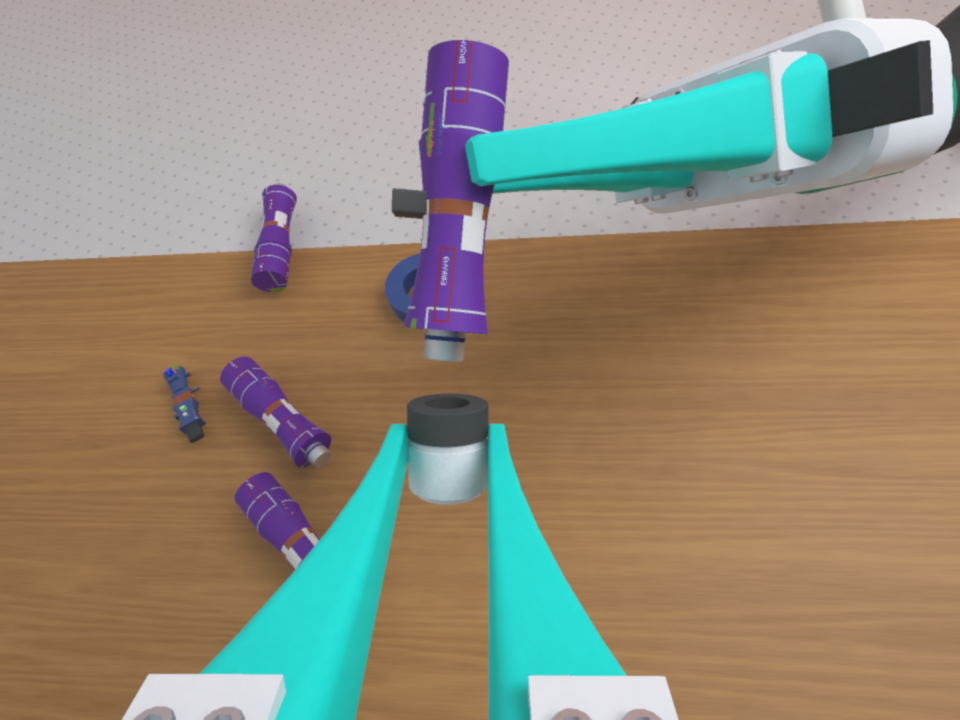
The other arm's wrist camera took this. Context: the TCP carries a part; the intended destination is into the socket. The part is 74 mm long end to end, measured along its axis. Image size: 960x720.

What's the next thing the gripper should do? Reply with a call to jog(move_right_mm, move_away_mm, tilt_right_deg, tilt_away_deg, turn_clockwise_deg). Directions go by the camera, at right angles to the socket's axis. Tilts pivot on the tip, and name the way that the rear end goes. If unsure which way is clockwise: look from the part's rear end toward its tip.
jog(0.9, 1.4, -6, -9, 0)
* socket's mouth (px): (447, 402)
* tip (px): (443, 359)
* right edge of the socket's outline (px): (469, 402)
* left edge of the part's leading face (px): (424, 358)
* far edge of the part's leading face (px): (443, 359)
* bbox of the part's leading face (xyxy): [424, 358, 462, 361]
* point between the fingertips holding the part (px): (447, 171)
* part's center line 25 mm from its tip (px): (451, 259)
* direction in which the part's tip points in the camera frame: [-0.09, 1.00, 0.03]
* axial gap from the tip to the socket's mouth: 11 mm
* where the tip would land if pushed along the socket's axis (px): (443, 404)
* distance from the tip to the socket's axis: 2 mm
